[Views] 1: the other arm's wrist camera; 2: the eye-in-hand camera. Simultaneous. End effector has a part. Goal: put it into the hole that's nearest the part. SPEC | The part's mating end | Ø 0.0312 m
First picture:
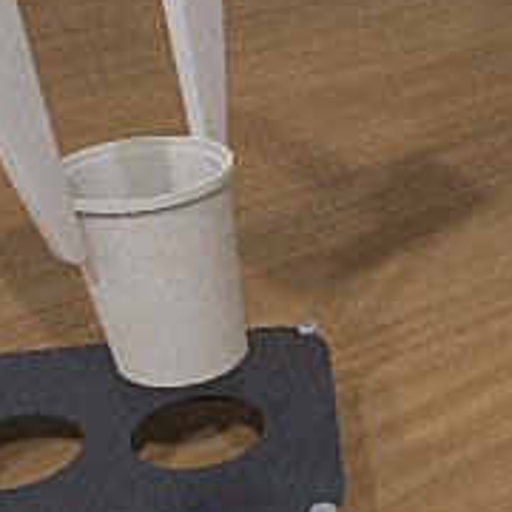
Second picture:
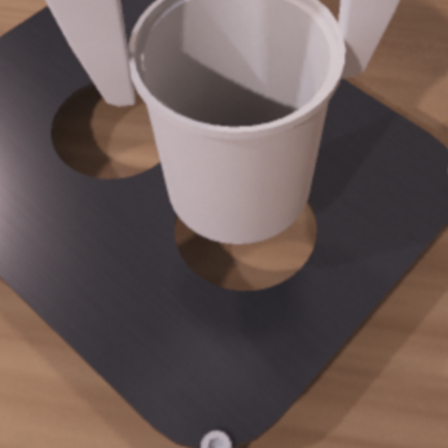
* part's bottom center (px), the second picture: (239, 181)

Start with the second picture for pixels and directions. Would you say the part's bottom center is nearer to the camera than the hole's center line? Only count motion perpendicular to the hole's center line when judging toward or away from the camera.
yes

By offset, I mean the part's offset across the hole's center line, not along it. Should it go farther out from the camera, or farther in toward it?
Farther out from the camera, 3.3 mm.
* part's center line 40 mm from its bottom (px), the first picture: (142, 183)
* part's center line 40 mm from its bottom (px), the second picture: (236, 58)
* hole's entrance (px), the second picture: (245, 225)

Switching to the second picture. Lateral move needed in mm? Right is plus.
1.4 mm

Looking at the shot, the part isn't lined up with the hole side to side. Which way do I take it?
Right
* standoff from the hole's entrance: 23.6 mm
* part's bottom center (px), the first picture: (182, 353)
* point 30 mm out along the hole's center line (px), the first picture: (172, 322)
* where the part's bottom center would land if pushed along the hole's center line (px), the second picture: (240, 237)
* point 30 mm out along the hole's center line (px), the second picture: (244, 152)
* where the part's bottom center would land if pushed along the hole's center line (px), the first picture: (202, 436)
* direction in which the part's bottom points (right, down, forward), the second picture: [0.00, 0.66, 0.75]
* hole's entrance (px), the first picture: (198, 430)

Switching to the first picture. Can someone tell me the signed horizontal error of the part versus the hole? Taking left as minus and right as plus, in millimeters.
+0.7 mm

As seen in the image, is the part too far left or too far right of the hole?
Too far right
